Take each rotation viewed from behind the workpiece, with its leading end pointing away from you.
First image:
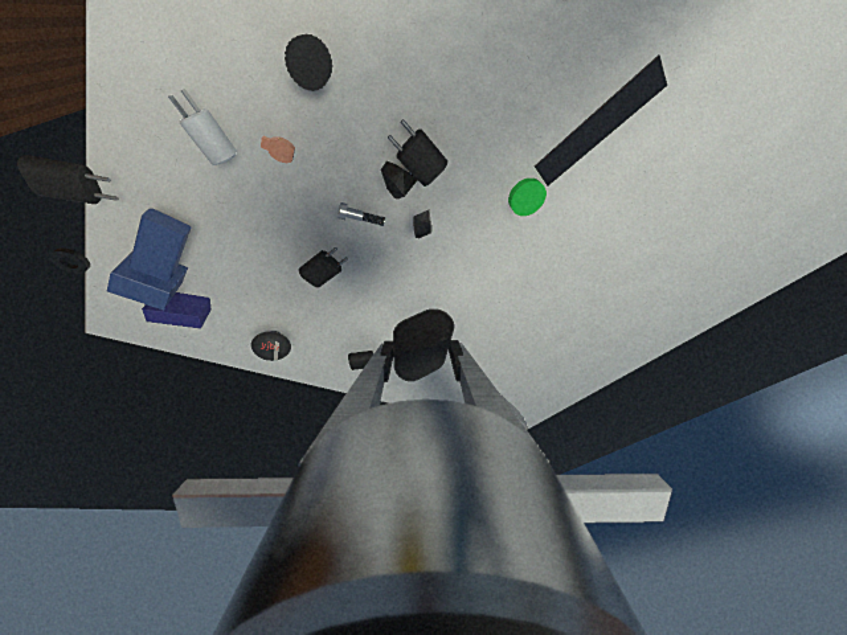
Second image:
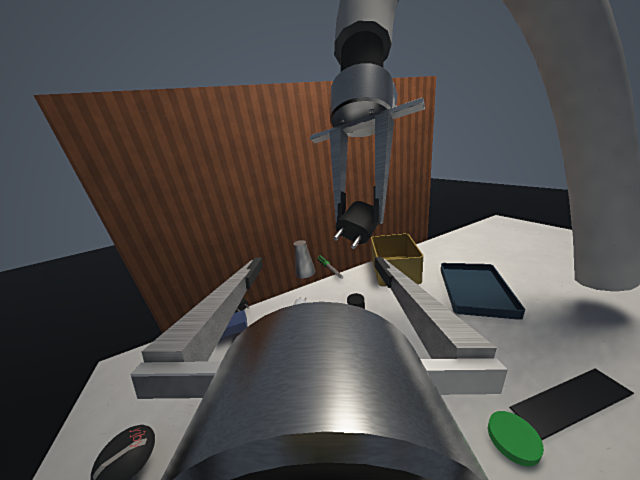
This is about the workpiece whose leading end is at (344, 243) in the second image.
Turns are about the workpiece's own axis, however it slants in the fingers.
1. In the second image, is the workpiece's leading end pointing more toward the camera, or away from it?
toward
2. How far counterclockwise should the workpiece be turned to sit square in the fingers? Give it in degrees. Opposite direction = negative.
-30
